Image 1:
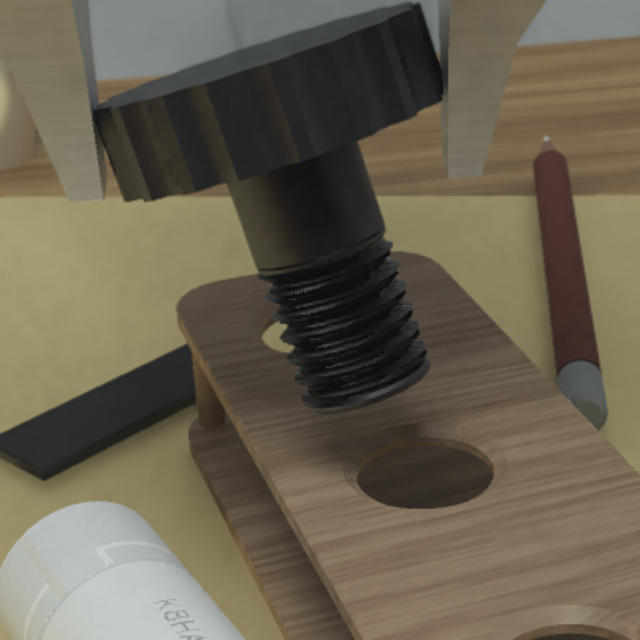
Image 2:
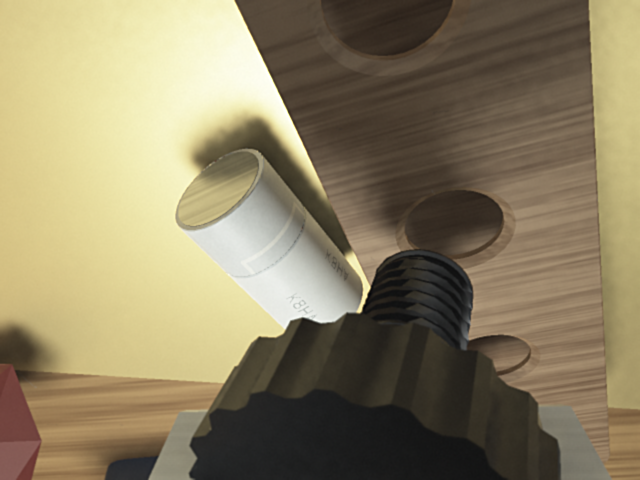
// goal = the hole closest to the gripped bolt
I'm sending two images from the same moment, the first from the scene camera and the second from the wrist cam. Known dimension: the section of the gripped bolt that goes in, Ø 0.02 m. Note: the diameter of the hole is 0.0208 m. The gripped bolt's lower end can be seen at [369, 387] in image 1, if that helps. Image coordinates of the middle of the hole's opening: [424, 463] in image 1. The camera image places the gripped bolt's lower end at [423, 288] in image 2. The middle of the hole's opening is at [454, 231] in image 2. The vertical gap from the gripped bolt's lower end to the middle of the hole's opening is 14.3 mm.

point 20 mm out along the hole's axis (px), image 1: [421, 345]
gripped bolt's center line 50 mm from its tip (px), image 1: [257, 59]
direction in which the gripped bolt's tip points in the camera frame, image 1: [0.30, 0.93, 0.21]
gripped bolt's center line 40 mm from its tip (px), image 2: [377, 457]
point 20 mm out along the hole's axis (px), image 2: [469, 308]
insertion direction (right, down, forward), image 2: [0.04, -0.71, 0.70]
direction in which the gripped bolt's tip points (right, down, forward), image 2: [0.31, -0.52, 0.80]
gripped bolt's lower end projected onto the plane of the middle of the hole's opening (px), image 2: [416, 236]
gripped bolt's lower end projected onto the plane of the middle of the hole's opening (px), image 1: [373, 471]
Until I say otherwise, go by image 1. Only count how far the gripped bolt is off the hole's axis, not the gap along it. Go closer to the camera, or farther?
Farther.
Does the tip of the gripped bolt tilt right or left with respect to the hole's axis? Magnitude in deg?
right, 16°
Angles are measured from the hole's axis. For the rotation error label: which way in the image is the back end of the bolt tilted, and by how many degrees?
Left, 16°
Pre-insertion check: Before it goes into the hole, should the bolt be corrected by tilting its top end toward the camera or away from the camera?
Its top end should be tilted 13° toward the camera.
